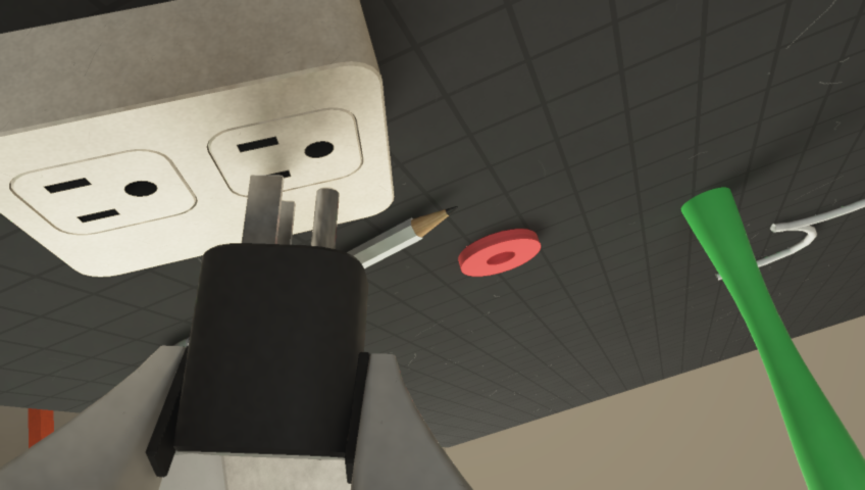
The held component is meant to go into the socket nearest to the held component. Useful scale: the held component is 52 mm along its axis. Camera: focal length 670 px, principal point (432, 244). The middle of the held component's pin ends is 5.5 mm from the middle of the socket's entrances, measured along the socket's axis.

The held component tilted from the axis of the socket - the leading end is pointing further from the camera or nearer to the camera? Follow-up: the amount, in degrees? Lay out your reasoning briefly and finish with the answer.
If it were straight, the held component would be seen about 60° from end-on
It's seen about 67° from end-on
Its back end leans 67 - 60 = 7° further from the camera, so its leading end points nearer to the camera
=> 7° nearer
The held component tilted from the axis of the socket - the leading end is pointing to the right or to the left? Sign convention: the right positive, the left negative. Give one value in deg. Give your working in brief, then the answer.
Leading end at (299, 189)
50 mm back along its center line: (271, 444)
If it were straight, that would be at (349, 433)
The difference has a component of 80.7 px to the left
At about 5.78 px/mm, that's 80.7 / 5.78 = 14.0 mm
Its back end leans asin(14.0 / 50) = 16° that way, so its leading end points to the right
=> 16
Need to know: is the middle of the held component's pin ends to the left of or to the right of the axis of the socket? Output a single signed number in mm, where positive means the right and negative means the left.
0.4
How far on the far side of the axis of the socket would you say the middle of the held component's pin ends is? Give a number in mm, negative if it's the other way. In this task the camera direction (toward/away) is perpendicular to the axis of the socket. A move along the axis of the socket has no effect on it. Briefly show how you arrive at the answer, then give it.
Leading end at (299, 189), socket at (290, 156)
Gap along the axis ≈ 5.5 mm
Pushed straight in, it lands at (294, 167)
Its miss has a component of 11.6 px further from the camera
Scale that way ≈ 2.66 px/mm
Offset = 11.6 / 2.66 = 4.4 mm
=> 4.4
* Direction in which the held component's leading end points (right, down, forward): [0.03, -0.94, 0.33]
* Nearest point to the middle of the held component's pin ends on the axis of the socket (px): (295, 179)
